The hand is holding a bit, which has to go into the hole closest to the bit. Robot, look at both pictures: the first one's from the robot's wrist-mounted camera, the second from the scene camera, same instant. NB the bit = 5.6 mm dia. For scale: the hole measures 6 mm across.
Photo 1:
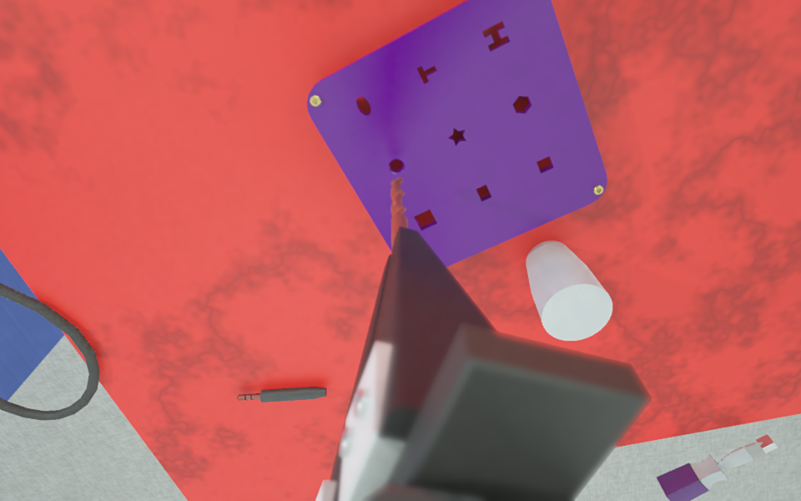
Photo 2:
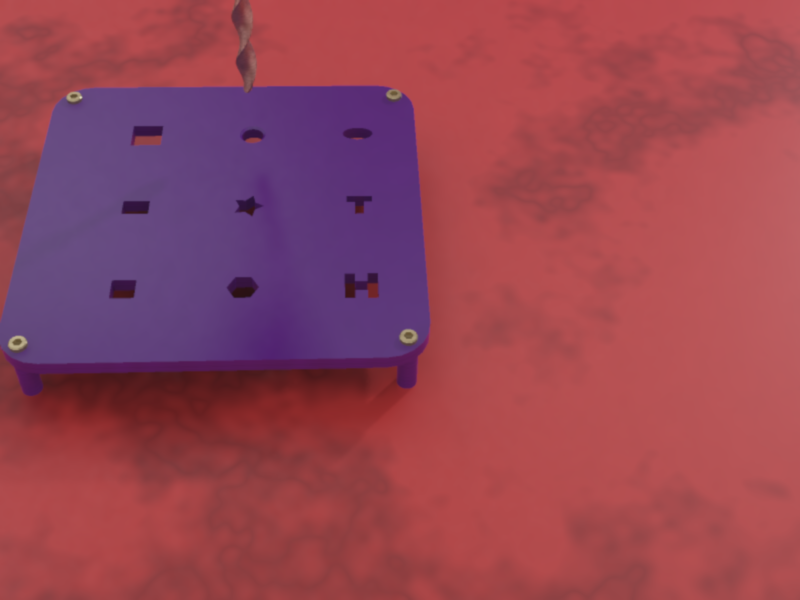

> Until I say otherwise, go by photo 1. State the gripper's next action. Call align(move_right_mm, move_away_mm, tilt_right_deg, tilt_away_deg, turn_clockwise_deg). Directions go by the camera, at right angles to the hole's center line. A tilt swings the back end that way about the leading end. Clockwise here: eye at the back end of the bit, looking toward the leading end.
align(0.0, 0.0, 0, 0, 0)
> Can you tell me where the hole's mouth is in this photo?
(396, 166)
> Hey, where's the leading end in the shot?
(397, 181)
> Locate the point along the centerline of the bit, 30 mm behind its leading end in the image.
(398, 213)
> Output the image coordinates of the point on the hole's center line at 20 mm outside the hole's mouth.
(397, 184)
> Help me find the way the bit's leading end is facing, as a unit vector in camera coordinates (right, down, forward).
[-0.04, -0.49, 0.87]
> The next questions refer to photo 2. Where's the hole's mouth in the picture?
(252, 134)
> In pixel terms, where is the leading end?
(248, 86)
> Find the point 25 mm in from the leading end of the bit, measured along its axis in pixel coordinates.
(241, 6)
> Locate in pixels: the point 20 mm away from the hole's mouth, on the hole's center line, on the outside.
(247, 75)
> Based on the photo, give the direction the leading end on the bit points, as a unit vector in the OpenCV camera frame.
[-0.02, 0.67, 0.74]
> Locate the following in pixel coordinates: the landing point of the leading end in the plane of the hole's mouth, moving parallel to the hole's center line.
(252, 134)
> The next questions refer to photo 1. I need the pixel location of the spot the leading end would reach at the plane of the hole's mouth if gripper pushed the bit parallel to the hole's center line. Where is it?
(396, 166)
